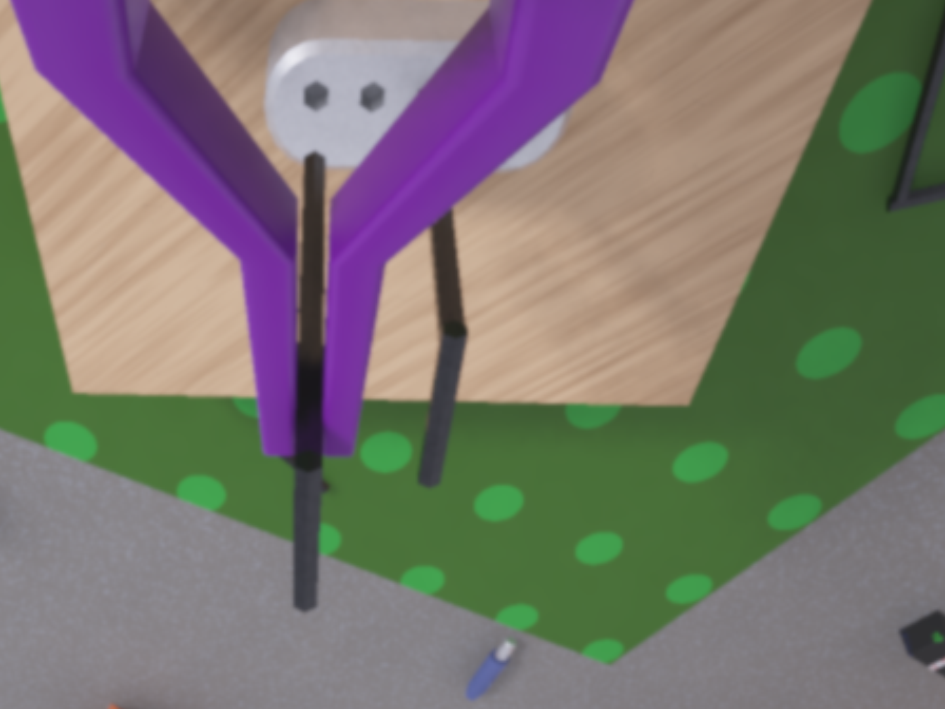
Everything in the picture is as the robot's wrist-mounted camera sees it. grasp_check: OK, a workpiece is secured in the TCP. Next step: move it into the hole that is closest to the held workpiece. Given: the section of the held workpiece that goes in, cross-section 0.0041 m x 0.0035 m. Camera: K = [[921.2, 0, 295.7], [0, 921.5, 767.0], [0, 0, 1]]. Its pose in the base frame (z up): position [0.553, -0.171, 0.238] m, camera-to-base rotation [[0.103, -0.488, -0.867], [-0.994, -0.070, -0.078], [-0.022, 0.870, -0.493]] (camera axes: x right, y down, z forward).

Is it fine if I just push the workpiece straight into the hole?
Yes. It's lined up and straight, so slide it straight in.

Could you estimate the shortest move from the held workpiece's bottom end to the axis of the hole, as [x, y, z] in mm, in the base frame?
[0.2, 0.0, 0.0]

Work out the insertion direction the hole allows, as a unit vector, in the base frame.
[0.00, 0.00, -1.00]

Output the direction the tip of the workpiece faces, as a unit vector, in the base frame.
[0.00, 0.00, -1.00]

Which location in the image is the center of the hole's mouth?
[316, 96]

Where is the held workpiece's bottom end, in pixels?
[314, 162]

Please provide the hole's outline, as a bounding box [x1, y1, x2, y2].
[303, 81, 328, 111]

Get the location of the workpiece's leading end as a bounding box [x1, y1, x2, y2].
[303, 150, 325, 175]

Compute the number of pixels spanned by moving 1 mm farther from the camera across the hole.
6.5

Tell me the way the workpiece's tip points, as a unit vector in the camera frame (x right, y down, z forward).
[0.02, -0.87, 0.49]

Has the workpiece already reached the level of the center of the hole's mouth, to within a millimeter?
no

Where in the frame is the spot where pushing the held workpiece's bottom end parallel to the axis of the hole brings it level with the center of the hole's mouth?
[316, 97]
